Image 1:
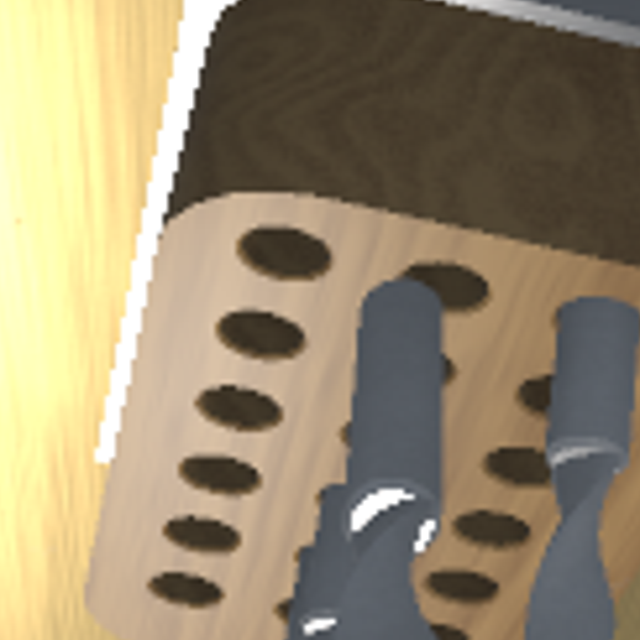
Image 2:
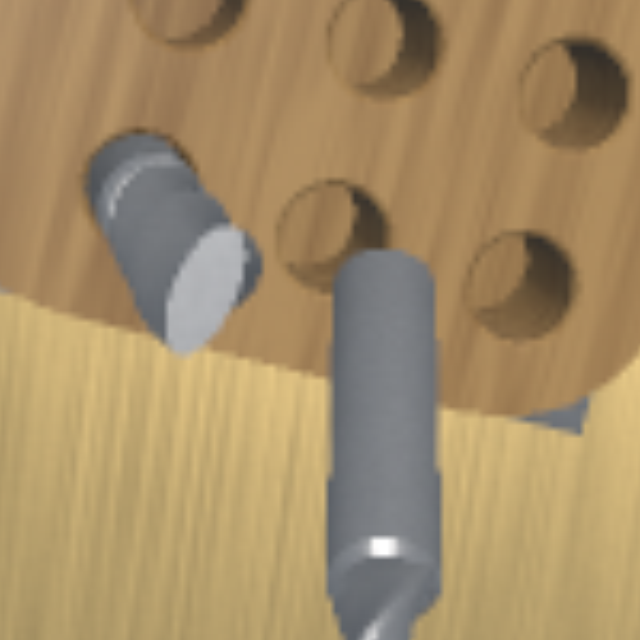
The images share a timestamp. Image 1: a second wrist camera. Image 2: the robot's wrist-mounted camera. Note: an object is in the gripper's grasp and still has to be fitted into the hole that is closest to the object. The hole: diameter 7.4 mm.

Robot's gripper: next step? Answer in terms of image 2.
Swing the object's back end 7 deg right and 28 deg toward the top of the picture, pivoting on its leading end. Shift the object 3 mm left and 3 mm toward the top of the picture. Then slide it straight in.
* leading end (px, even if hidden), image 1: (401, 311)
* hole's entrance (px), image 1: (443, 289)
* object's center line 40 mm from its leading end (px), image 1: (388, 607)
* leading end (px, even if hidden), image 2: (383, 284)
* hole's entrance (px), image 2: (334, 240)
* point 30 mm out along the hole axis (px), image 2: (402, 299)
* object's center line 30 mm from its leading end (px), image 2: (383, 583)
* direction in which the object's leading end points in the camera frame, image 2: [0.00, -0.66, 0.75]
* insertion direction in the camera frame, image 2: [-0.15, -0.23, 0.96]
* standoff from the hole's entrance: 4 mm
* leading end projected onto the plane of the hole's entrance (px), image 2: (375, 276)
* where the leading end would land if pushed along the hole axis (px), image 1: (408, 270)

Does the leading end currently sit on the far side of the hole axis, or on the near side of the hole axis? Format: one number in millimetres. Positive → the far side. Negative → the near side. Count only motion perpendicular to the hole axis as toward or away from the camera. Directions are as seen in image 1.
-2

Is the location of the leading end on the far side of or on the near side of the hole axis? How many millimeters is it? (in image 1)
near side, 2 mm

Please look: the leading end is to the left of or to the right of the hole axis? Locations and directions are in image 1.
left
